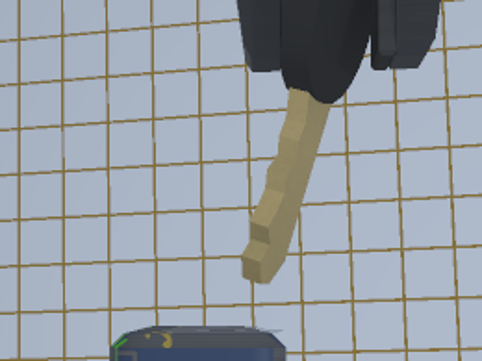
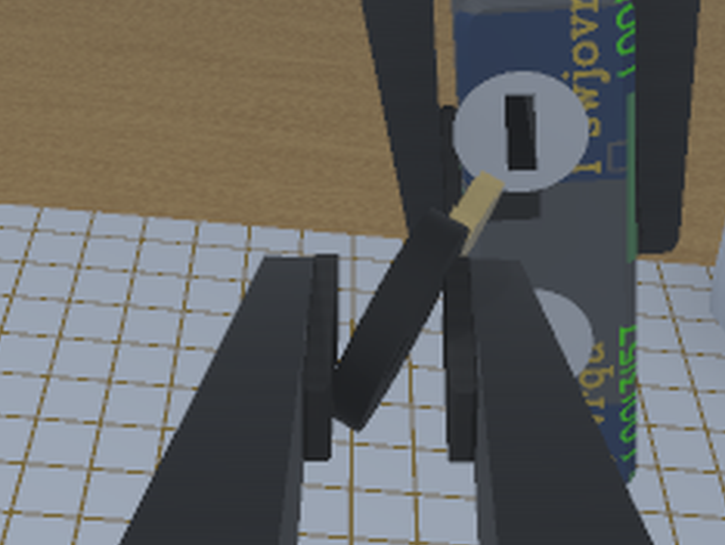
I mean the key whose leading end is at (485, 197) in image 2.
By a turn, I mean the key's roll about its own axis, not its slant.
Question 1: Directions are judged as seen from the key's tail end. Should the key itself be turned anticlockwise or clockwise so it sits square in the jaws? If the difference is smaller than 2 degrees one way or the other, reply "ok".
anticlockwise
